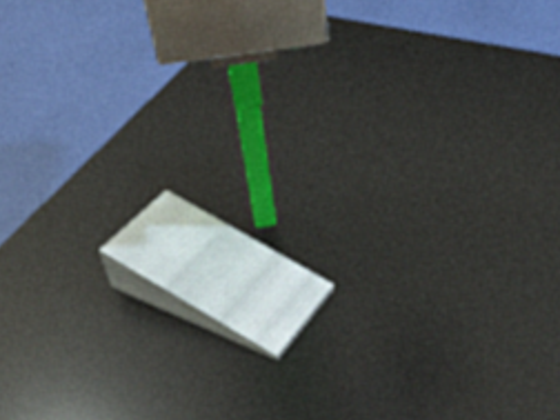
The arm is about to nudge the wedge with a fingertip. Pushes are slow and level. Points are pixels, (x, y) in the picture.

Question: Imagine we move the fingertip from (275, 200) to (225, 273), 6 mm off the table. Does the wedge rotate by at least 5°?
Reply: Yes.
